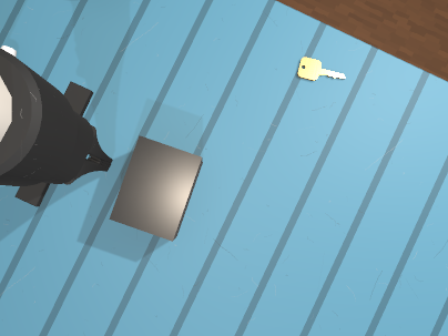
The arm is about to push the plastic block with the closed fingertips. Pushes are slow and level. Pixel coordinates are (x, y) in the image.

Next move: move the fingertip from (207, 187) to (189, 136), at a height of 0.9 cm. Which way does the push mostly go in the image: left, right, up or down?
up

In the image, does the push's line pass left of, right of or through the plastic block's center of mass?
Right of it

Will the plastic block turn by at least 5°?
Yes.
